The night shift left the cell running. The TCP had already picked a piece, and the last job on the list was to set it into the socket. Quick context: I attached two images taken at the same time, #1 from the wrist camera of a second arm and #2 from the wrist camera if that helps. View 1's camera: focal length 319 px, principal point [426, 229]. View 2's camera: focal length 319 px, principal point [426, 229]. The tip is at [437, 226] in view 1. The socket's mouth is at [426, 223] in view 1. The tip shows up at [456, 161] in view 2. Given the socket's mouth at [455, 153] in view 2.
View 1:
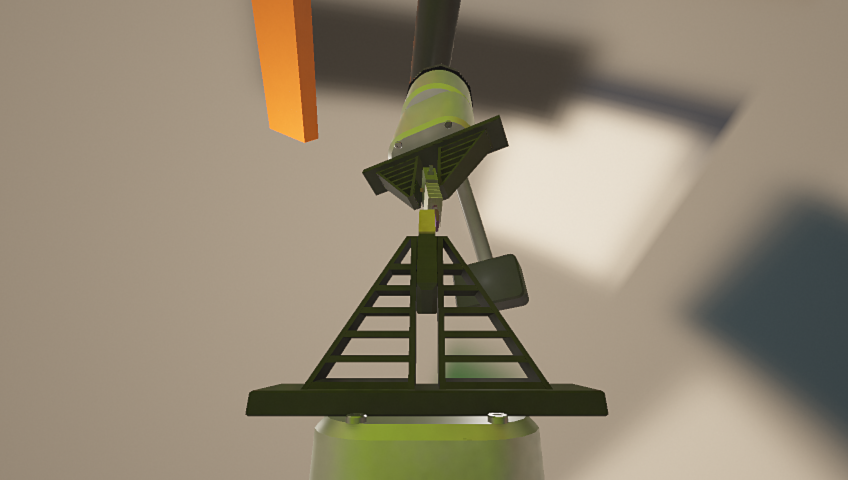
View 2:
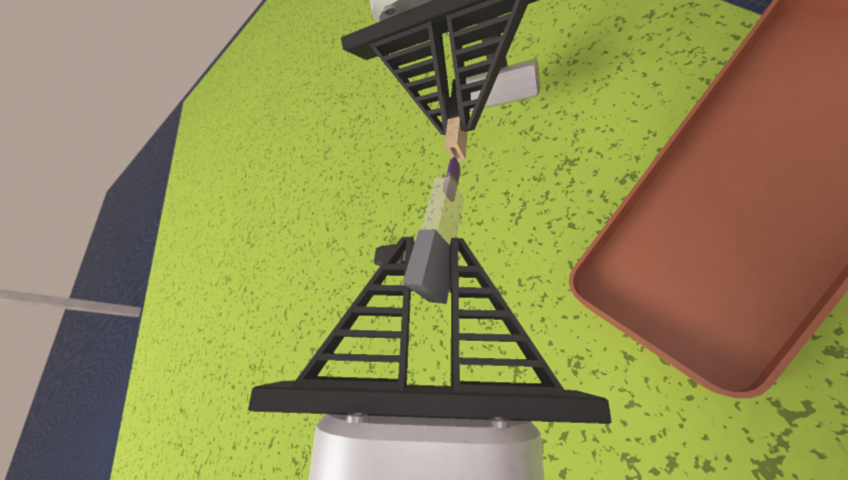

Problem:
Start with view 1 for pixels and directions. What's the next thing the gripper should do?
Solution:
Swing the piece's back end 4° to the right and 5° toward the viewer, pivoting on its tip. Twist it 4° clockwise, as seen from its back end. Move the piece 4.1 mm to the left and 8.3 mm toward the viewer. Then push it straight in.
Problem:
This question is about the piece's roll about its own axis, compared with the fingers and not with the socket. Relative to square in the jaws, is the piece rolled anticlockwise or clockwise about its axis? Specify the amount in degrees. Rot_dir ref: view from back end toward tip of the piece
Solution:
Anticlockwise, 27°
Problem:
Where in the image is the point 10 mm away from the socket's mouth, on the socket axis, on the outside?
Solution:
[426, 210]
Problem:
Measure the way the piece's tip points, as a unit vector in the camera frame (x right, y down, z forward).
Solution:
[0.07, 0.46, -0.89]
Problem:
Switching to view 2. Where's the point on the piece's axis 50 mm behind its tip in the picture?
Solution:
[429, 280]
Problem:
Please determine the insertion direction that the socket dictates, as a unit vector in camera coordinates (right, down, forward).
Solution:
[0.12, -0.91, 0.40]
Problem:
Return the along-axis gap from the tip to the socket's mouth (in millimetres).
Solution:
10.9 mm
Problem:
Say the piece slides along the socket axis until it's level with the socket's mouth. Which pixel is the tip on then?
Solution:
[458, 139]
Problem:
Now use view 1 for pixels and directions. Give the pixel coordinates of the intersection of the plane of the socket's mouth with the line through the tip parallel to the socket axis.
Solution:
[438, 241]
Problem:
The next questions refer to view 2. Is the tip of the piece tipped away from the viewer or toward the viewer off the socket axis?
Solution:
Away
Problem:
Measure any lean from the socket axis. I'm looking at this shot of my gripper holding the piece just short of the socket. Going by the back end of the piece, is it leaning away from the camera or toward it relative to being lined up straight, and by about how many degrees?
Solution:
Toward the camera, 3°
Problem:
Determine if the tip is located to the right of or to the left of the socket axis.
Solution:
Right
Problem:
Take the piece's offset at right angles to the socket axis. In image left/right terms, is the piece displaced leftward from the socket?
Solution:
No
